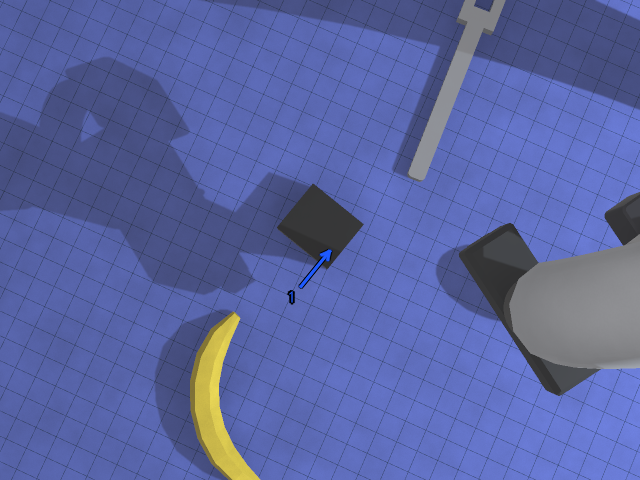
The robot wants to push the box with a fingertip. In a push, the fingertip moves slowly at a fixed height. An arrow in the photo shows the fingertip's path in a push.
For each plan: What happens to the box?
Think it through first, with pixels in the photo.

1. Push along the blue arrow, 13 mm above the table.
Center of mass: [320, 227]
Path: [300, 286] to [329, 251]
Looking along the push, its line passes 22 mm right of the center of mass.
Pushing on the right turns it counterclockwise.
Answer: It slides, and turns counterclockwise by about 20° (seen from above).
